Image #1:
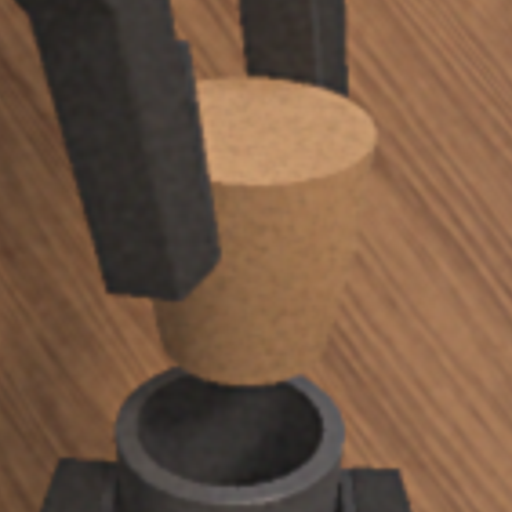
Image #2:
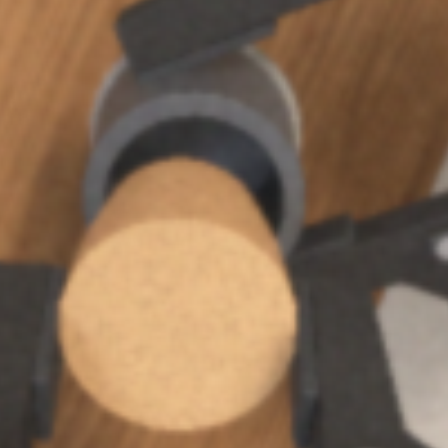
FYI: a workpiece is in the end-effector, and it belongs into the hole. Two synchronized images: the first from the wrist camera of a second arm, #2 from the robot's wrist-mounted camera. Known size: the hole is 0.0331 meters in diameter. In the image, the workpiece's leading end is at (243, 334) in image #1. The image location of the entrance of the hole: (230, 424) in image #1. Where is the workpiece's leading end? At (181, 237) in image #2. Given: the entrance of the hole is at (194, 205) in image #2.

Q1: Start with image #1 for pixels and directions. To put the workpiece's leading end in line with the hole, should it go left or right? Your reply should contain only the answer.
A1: left

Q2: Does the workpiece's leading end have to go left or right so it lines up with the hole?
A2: left

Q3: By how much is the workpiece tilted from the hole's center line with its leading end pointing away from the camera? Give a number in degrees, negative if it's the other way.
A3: 0

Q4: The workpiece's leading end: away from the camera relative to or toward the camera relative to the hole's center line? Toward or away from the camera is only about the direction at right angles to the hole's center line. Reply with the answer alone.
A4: away

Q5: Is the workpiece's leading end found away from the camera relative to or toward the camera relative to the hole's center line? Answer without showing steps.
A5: away
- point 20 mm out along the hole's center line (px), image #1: (232, 324)
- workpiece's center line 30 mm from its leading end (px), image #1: (249, 148)
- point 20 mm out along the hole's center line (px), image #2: (193, 251)
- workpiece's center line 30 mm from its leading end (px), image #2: (178, 320)
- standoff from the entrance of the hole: 17.3 mm
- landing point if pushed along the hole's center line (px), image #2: (183, 198)
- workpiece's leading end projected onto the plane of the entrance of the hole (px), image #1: (240, 419)

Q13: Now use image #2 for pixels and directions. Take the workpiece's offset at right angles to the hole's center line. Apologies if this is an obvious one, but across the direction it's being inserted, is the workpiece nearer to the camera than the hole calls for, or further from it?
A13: nearer

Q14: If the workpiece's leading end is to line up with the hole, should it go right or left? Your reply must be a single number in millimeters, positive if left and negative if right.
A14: -2.0

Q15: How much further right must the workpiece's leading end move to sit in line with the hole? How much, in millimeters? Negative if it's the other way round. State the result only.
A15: 2.0
